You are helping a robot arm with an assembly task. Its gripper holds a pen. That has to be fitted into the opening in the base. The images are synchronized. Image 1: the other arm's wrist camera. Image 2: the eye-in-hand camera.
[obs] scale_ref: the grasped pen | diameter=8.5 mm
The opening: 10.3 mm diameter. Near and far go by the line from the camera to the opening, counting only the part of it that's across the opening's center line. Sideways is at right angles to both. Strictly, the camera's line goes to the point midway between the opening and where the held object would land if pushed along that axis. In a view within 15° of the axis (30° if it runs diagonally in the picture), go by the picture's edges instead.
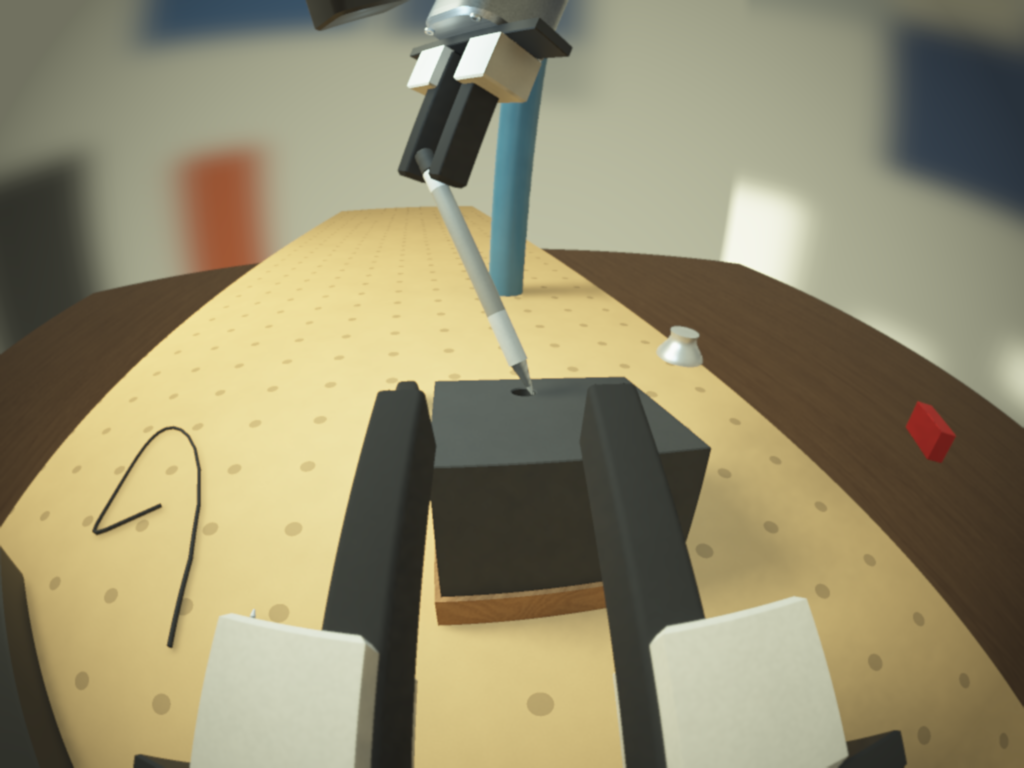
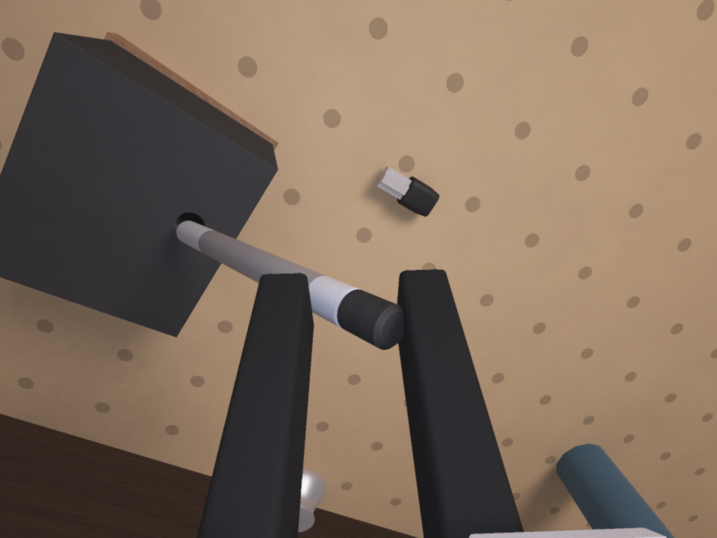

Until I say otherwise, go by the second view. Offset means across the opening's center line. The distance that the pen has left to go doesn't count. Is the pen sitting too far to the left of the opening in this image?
Yes

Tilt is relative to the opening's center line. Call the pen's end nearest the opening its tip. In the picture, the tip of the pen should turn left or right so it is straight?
right

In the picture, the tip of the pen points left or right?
left

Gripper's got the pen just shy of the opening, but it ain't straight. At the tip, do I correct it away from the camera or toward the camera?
Toward

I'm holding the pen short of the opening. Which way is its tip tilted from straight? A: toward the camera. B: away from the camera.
B
